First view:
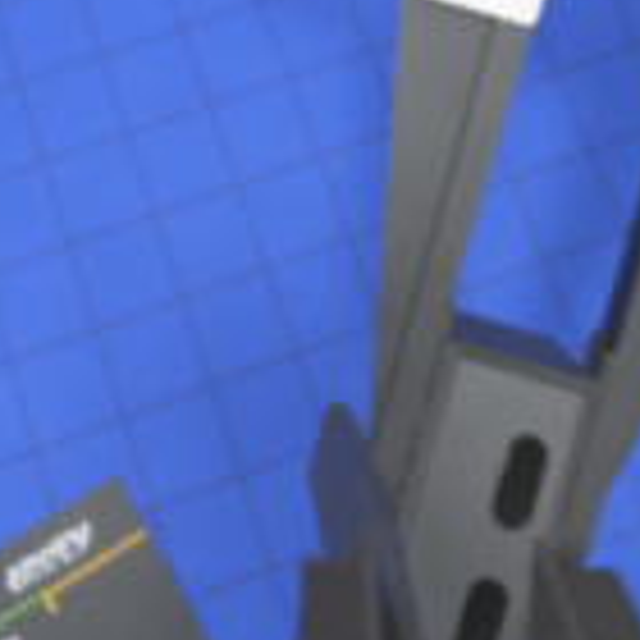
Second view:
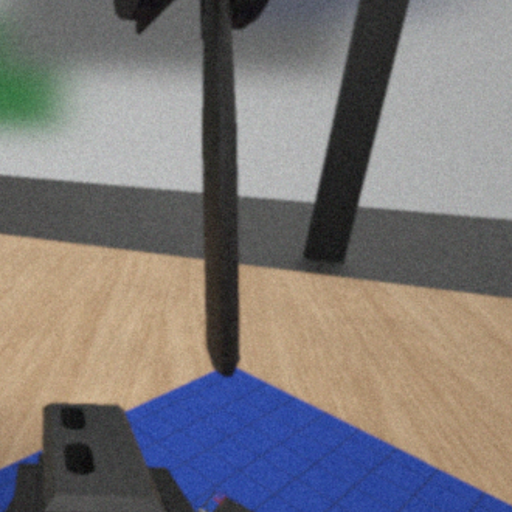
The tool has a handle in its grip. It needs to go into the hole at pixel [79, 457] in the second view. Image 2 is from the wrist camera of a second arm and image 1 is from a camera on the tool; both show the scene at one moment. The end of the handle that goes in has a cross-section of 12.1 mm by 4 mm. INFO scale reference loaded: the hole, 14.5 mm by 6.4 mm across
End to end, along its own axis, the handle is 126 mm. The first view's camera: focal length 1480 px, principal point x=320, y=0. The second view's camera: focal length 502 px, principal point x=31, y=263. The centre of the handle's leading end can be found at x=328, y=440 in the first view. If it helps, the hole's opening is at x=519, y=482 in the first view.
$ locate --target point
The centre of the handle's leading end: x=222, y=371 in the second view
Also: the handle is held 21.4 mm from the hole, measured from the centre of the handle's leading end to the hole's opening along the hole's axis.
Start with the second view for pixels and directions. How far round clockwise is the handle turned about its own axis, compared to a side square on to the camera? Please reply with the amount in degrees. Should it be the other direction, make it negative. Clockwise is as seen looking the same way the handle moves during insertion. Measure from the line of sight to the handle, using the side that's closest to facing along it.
-20
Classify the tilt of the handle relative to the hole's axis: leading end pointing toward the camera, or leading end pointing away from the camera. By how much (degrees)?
Away, 1°
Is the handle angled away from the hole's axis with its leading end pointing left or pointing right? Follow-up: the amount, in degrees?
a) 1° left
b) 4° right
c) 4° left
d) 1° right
b
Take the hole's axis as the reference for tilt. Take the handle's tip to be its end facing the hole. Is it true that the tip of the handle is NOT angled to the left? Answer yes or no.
yes
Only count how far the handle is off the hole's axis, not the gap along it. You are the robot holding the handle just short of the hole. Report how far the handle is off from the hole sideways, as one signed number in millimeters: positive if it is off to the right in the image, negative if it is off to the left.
+29.7 mm
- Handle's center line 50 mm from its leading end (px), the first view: x=362, y=549
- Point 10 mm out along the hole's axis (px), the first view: x=528, y=498
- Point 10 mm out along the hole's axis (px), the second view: x=80, y=414
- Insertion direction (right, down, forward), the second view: [-0.02, 0.99, 0.11]
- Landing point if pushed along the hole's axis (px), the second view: x=216, y=465
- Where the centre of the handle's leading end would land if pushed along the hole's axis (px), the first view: x=329, y=410
